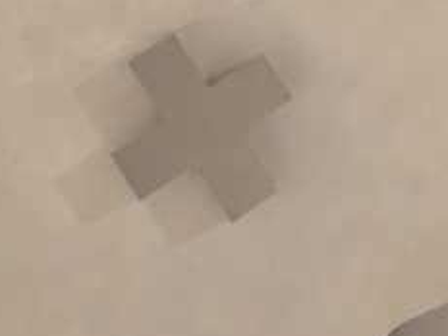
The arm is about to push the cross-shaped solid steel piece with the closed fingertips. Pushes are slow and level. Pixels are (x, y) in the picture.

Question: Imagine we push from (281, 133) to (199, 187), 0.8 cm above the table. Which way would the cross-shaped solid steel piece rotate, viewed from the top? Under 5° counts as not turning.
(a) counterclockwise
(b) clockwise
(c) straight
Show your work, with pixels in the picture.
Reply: In the picture, it goes mostly left.
The center of mass is at (202, 125).
The push's line passes below the center of mass.
Pushing left, below the center of mass, turns it clockwise.
Answer: b
